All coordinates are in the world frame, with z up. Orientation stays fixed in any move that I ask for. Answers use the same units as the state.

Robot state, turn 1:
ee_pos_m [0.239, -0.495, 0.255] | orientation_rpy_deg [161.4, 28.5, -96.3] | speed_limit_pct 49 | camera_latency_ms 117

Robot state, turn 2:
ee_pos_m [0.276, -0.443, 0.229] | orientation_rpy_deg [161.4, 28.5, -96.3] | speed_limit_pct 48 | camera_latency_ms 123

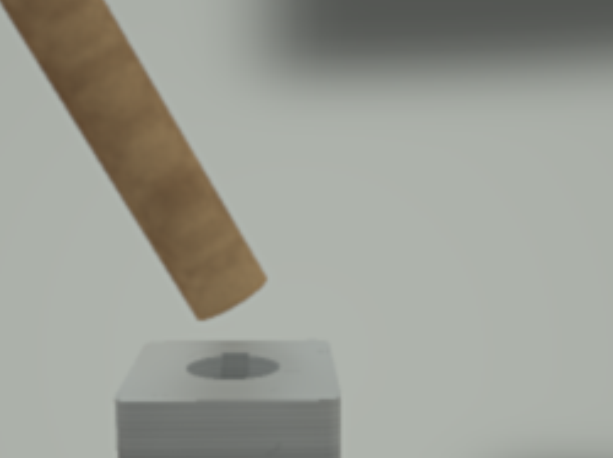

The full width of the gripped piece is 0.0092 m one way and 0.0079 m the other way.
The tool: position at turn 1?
[0.239, -0.495, 0.255]
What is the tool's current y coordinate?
-0.443
